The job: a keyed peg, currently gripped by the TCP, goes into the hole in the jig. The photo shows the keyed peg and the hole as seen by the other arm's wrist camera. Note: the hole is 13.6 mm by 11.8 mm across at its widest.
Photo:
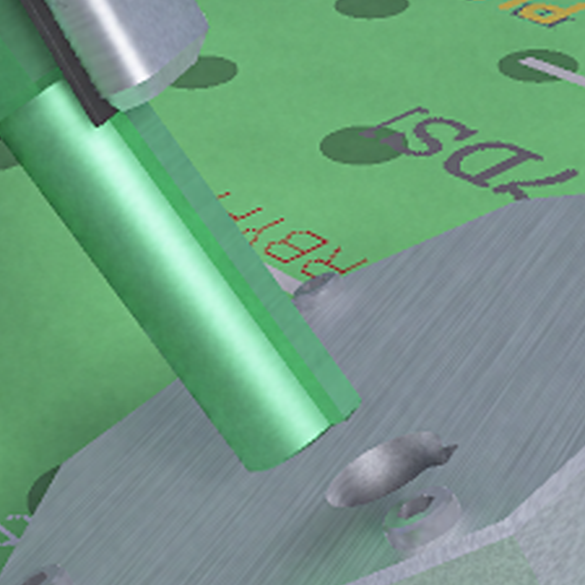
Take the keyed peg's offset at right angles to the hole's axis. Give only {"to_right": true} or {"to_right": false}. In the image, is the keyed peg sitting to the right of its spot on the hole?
{"to_right": false}
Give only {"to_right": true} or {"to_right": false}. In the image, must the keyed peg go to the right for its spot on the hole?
{"to_right": true}
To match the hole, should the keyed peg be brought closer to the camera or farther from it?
Closer
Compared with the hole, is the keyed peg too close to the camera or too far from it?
Too far
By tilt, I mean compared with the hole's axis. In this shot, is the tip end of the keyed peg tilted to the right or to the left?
It's tilted to the right.
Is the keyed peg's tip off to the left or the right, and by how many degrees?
The right, 7°
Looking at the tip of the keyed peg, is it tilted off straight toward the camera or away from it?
Toward
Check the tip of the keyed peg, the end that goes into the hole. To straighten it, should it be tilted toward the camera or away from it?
Away from it
